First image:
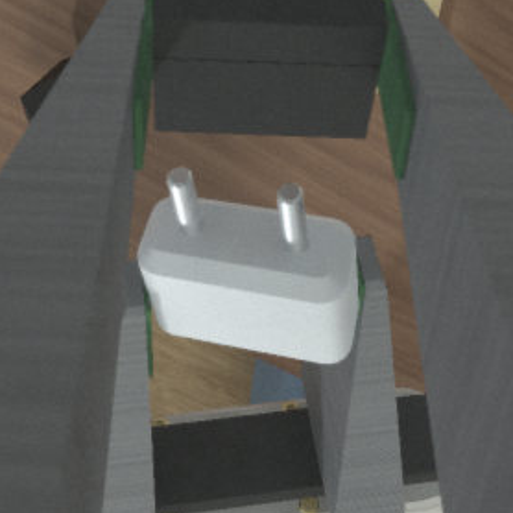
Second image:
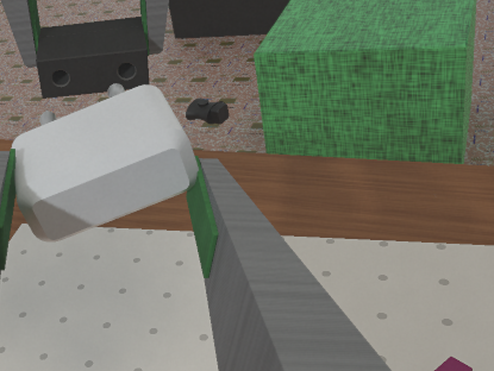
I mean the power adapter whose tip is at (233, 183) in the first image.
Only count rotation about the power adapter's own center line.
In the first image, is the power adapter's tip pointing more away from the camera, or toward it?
Toward
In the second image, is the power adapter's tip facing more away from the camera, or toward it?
Away
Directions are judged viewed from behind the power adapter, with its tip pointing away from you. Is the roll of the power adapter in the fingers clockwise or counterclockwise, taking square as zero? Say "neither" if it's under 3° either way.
Counterclockwise
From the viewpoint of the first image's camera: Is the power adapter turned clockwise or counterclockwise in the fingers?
Clockwise
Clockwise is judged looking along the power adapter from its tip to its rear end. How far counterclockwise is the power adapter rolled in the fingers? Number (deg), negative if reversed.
-23
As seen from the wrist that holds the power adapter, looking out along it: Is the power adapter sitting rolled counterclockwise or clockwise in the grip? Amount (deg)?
Counterclockwise, 23°
